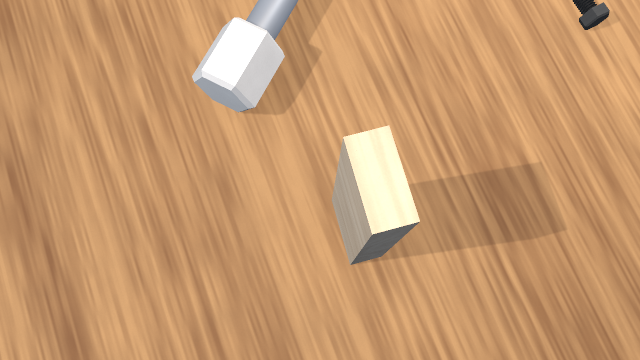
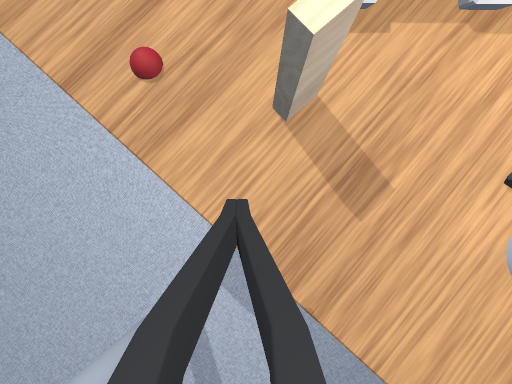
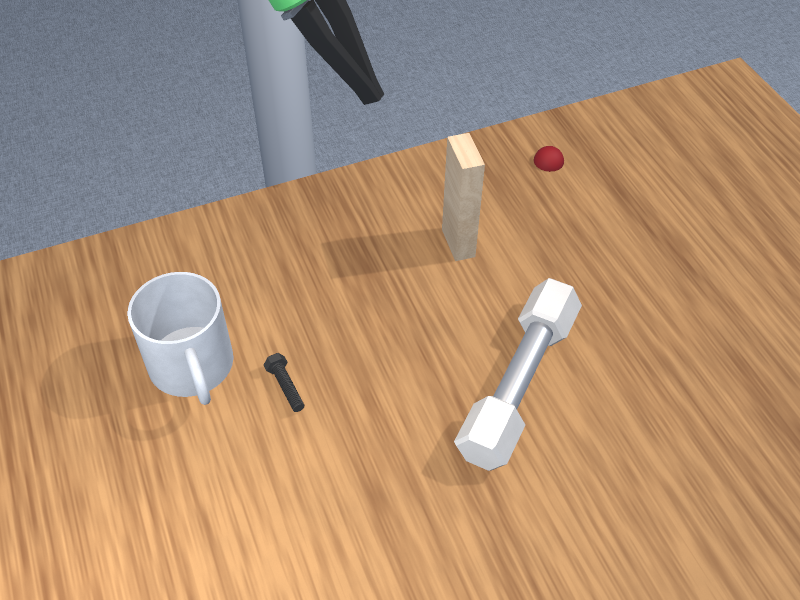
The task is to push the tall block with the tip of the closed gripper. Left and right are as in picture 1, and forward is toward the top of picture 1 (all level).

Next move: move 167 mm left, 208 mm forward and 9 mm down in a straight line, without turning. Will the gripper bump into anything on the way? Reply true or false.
true
